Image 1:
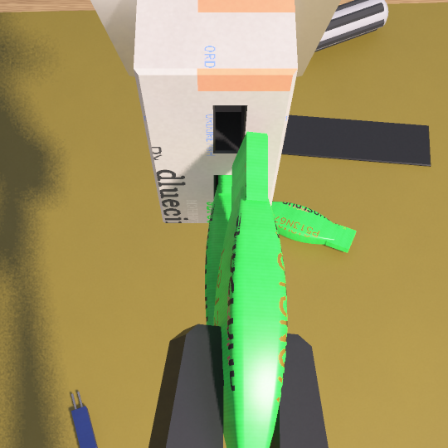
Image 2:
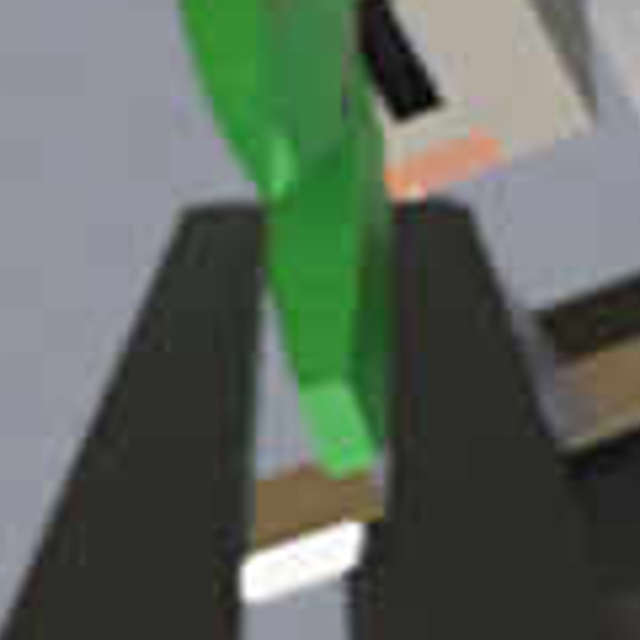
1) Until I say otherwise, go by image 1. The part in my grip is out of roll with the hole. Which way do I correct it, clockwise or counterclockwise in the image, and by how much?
Counterclockwise, by 10°.
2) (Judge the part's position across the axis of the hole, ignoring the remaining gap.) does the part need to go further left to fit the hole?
yes
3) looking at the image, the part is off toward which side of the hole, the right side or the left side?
the right side
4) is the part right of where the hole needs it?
yes
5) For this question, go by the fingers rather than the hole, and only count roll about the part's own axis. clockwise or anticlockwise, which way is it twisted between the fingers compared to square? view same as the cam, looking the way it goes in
anticlockwise
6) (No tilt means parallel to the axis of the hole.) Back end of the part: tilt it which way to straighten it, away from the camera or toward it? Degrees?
Toward the camera, 4°
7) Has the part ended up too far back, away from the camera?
Yes
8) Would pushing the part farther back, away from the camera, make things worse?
Yes
